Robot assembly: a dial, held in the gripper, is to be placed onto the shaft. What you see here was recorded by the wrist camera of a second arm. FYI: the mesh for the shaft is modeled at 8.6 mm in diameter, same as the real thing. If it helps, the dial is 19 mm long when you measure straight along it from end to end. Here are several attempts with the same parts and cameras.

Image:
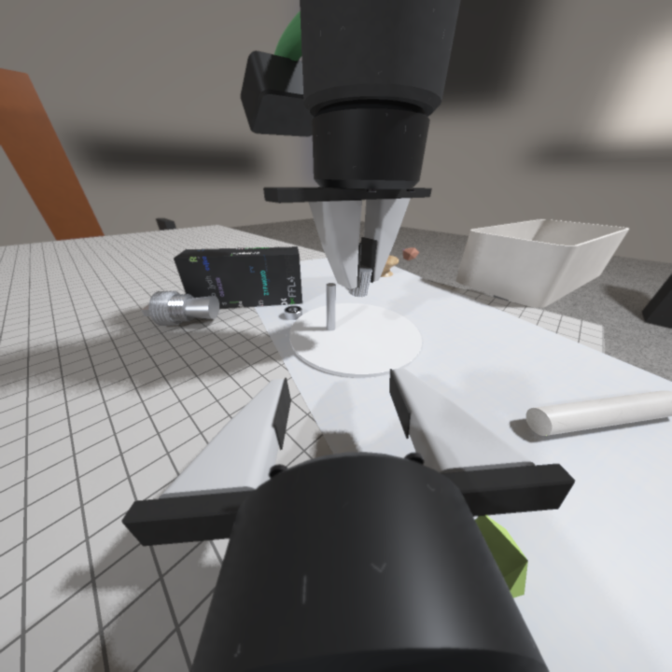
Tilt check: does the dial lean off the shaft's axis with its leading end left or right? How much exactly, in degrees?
5 degrees left

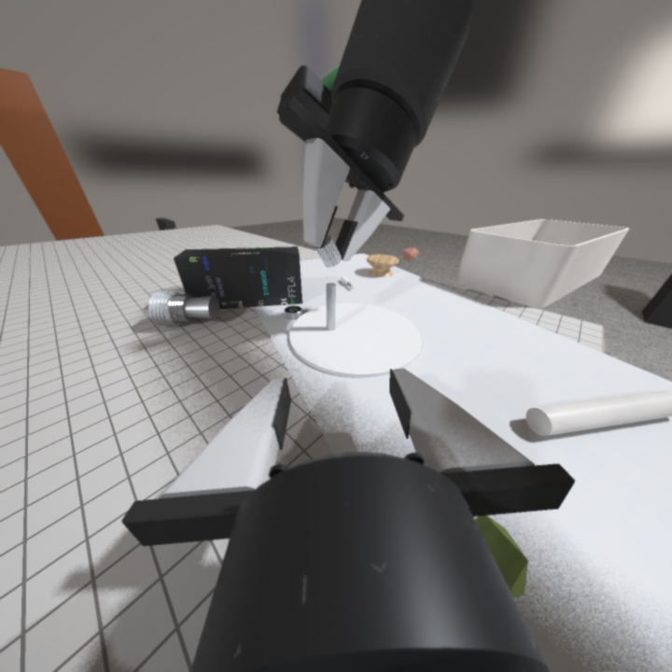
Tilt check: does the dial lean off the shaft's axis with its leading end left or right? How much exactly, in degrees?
24 degrees right

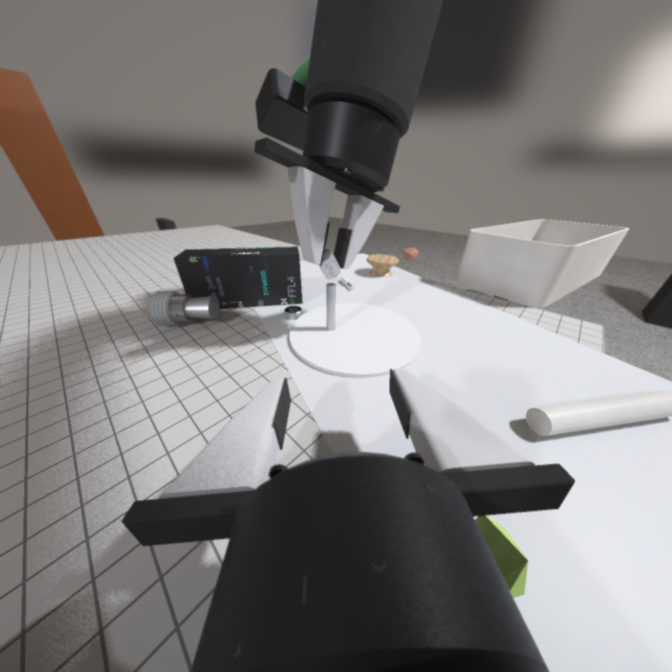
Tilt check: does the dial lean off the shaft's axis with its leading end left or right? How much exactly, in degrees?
24 degrees right

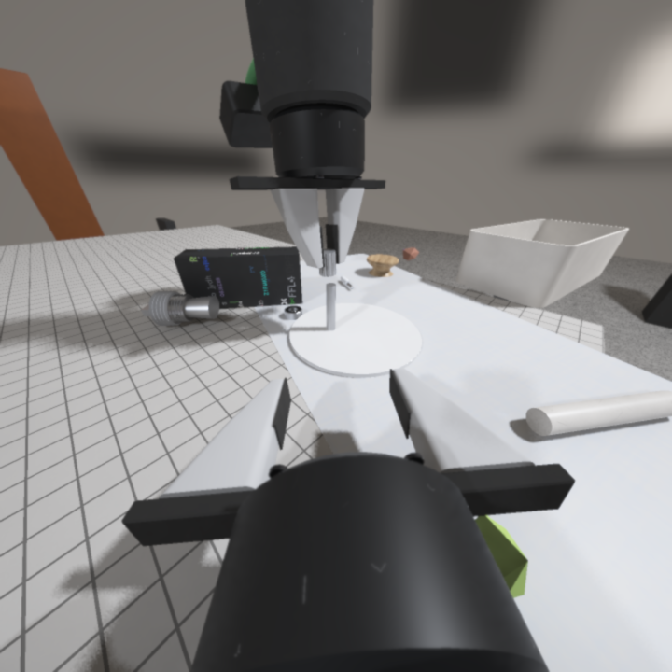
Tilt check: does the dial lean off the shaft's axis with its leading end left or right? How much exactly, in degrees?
3 degrees right

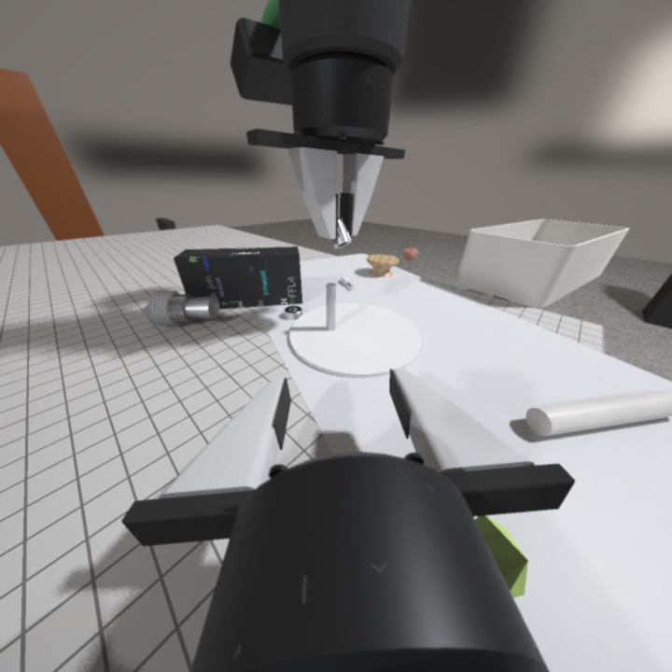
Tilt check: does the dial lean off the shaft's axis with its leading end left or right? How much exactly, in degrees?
22 degrees right

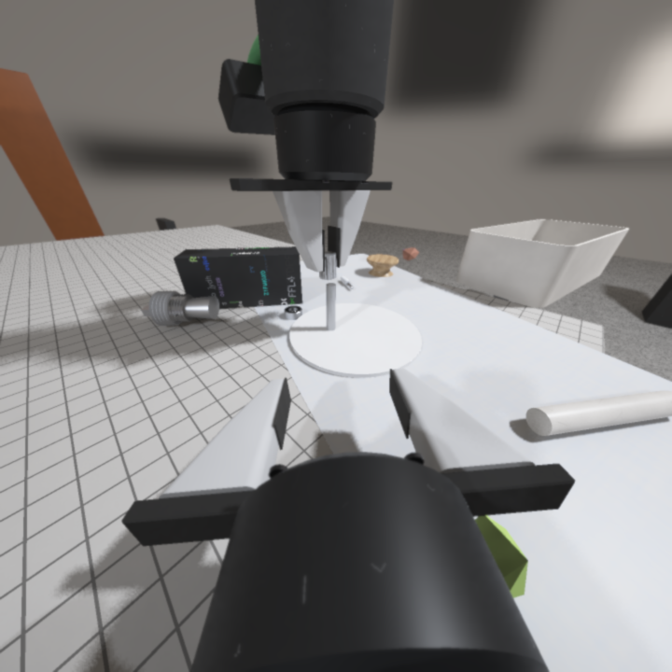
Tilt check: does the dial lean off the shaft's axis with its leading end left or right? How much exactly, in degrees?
3 degrees right
